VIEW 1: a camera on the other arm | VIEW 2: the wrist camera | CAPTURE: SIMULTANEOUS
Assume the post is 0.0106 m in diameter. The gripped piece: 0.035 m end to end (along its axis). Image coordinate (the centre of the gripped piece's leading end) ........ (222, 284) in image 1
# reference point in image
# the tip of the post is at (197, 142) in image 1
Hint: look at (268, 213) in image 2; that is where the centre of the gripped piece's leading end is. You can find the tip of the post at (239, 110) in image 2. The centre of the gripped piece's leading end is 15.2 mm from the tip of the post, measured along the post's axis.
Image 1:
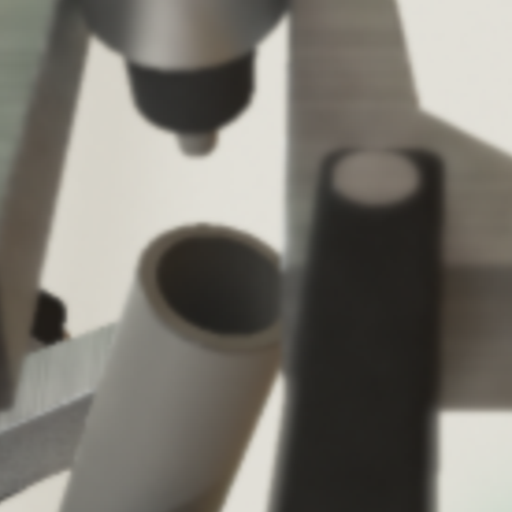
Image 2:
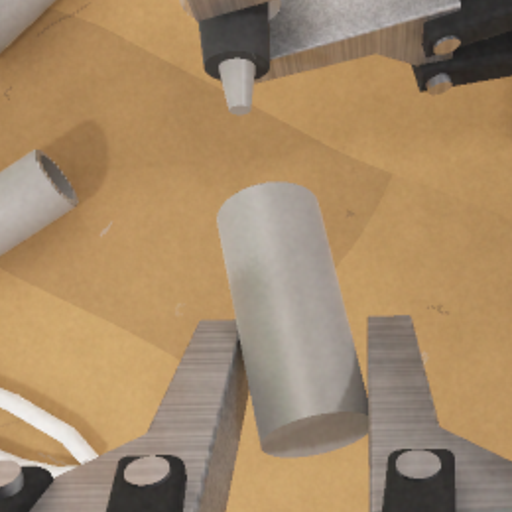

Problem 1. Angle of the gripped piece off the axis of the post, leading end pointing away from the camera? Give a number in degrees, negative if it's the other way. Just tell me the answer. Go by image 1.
7
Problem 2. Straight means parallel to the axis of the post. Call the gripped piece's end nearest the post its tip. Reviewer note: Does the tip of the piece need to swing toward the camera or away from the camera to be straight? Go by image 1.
The tip needs to swing 7° toward the camera.
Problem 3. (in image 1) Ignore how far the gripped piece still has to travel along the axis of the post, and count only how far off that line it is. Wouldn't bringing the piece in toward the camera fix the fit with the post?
No
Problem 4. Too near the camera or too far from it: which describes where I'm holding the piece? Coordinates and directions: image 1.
Too near the camera.
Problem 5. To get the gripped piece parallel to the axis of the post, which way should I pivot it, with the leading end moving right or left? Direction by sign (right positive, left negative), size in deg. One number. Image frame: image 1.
-17
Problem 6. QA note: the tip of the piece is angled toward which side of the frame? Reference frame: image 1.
Right
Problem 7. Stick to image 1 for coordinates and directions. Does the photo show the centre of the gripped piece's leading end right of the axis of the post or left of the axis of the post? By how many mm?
right, 1.1 mm
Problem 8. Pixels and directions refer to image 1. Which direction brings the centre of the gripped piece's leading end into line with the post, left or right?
left
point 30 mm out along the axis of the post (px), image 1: (214, 350)
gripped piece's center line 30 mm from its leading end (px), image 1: (144, 496)
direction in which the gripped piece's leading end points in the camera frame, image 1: [0.28, -0.77, -0.57]
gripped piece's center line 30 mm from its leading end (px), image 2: (309, 400)
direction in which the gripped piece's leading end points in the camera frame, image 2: [-0.23, -0.90, 0.38]
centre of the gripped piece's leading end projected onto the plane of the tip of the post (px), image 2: (261, 112)
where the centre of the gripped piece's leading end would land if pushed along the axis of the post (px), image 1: (213, 171)
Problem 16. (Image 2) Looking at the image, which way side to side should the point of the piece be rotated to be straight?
Right
